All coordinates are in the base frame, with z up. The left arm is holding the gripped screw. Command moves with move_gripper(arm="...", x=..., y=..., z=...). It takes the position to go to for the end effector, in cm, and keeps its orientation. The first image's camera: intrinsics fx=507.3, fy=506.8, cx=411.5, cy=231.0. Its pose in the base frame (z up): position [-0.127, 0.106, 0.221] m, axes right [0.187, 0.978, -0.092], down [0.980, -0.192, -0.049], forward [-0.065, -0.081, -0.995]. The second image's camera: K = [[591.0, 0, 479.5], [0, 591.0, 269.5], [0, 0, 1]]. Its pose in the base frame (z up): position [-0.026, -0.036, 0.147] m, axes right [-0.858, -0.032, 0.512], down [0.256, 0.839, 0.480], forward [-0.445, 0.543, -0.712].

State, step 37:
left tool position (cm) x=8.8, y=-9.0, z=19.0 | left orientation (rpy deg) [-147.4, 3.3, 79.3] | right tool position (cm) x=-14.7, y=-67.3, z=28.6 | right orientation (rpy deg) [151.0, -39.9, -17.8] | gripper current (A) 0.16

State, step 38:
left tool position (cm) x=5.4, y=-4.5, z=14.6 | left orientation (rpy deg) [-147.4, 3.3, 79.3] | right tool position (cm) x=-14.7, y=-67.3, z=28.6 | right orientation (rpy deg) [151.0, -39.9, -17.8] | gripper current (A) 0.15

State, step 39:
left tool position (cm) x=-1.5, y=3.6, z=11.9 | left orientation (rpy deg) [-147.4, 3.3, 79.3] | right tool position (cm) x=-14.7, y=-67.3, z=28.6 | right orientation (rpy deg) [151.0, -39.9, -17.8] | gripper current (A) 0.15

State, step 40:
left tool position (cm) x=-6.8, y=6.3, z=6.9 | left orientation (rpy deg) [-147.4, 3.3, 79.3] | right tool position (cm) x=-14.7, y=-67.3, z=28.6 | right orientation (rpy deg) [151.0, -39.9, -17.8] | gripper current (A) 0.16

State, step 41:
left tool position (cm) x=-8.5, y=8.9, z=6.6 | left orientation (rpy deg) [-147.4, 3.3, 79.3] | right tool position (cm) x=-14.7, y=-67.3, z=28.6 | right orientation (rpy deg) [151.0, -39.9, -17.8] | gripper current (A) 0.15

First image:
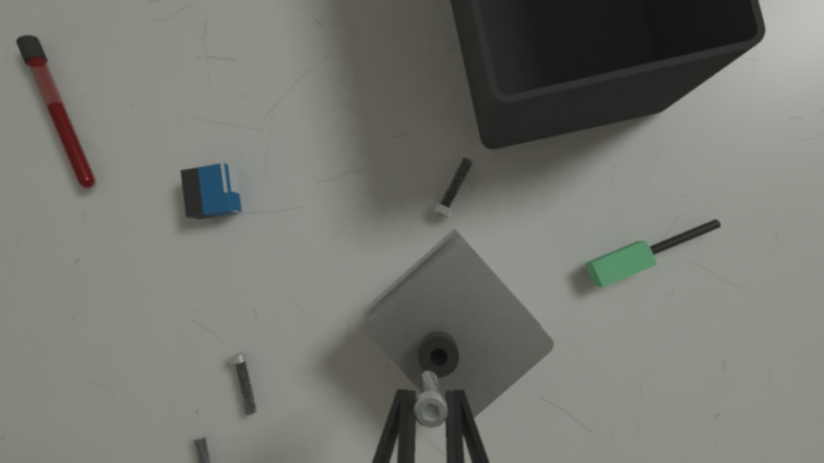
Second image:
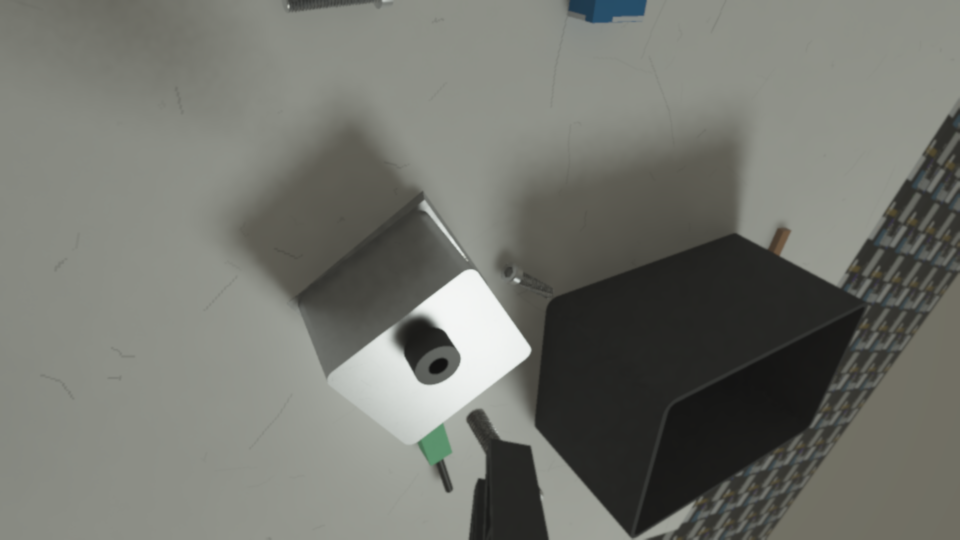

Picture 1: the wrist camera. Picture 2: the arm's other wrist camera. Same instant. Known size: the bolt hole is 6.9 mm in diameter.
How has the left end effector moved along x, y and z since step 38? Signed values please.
x=-13.9, y=13.4, z=-8.0
